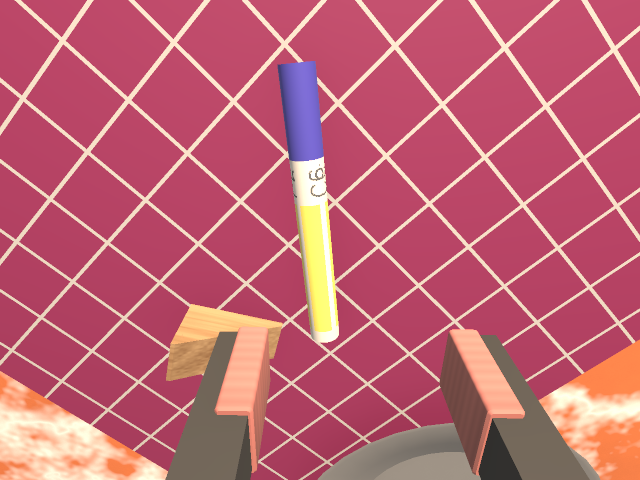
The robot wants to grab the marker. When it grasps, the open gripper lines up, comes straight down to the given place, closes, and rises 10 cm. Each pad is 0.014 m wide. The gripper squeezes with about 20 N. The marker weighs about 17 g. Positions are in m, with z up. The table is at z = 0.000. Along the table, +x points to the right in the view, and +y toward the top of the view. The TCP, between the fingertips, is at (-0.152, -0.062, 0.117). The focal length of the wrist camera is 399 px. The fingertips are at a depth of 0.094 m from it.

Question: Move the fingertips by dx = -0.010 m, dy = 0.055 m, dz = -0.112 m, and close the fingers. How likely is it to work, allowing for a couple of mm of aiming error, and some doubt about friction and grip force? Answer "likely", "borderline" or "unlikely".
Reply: likely

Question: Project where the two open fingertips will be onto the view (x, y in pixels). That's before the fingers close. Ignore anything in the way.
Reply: (268, 82) and (362, 83)

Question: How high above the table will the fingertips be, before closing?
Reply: 0.005 m
